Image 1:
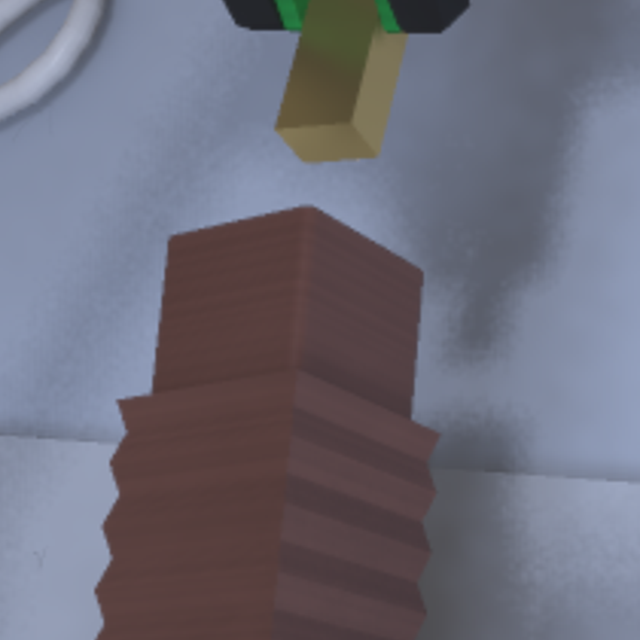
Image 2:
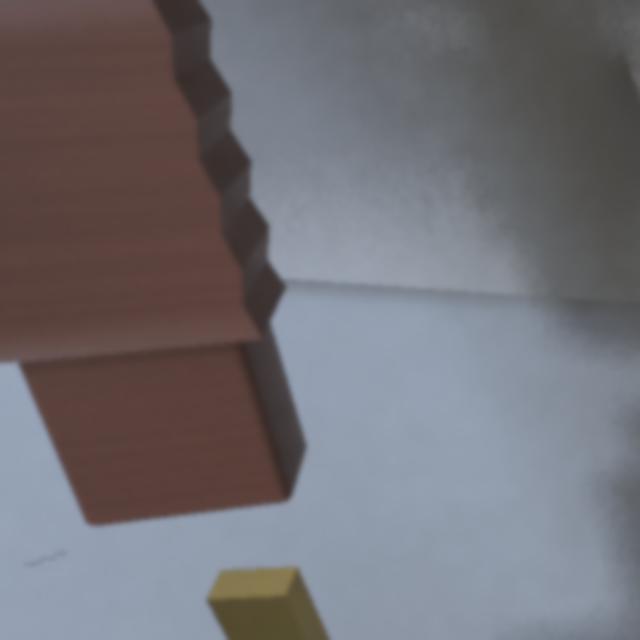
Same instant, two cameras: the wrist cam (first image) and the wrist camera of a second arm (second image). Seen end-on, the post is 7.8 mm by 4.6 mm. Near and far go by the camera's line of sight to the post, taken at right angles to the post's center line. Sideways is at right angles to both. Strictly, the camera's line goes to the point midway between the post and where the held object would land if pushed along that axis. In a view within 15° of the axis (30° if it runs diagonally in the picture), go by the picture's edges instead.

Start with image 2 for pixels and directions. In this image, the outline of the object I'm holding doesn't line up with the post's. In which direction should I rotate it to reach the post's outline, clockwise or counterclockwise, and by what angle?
Clockwise, 12°.
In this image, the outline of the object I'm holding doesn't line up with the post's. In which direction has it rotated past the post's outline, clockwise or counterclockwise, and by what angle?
Counterclockwise, 12°.
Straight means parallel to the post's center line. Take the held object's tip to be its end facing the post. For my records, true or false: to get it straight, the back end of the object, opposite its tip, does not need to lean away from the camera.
True
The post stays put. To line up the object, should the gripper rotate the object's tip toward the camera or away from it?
Rotate the tip 10° away from the camera.
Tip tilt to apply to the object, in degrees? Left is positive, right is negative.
-6°
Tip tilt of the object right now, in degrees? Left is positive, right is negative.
+6°
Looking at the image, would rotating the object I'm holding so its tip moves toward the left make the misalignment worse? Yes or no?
Yes
